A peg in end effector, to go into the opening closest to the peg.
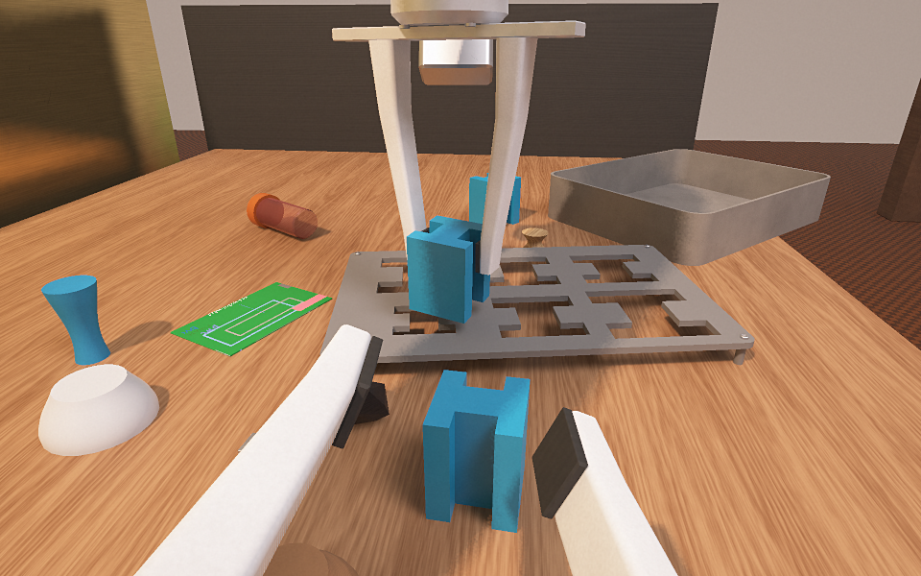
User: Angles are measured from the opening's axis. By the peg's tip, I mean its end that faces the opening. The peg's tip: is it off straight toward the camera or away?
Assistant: Away, by 4°.

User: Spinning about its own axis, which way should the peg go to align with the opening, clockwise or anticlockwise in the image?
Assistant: It should go anticlockwise.

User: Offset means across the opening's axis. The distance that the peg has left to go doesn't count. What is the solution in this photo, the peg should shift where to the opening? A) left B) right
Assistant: A

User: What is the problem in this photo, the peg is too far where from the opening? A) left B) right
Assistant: B

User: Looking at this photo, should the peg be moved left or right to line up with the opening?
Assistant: It should be moved left.
